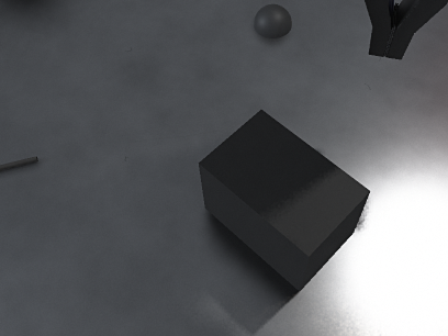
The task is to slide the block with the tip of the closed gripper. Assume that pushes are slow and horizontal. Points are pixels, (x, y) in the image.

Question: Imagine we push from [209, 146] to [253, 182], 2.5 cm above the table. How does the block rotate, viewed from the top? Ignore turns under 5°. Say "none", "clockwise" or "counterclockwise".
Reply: none
